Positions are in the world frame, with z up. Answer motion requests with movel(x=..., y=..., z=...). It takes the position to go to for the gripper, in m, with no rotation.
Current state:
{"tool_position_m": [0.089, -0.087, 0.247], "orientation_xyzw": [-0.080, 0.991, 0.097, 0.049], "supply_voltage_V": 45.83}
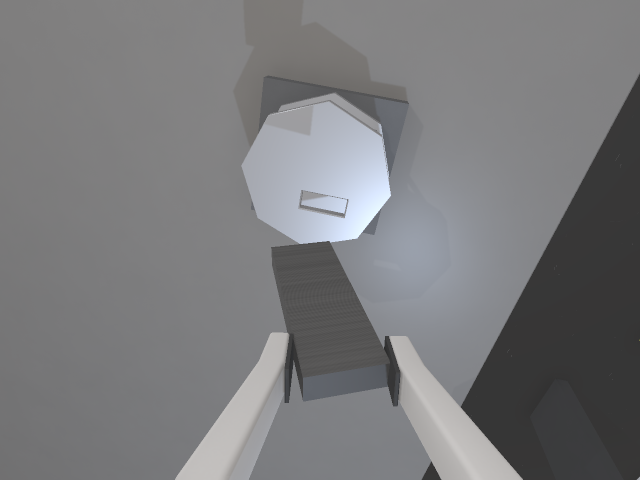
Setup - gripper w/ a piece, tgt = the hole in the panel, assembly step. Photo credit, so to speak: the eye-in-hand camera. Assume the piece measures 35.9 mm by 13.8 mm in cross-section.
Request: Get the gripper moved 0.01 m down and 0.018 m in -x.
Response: movel(x=0.071, y=-0.087, z=0.237)
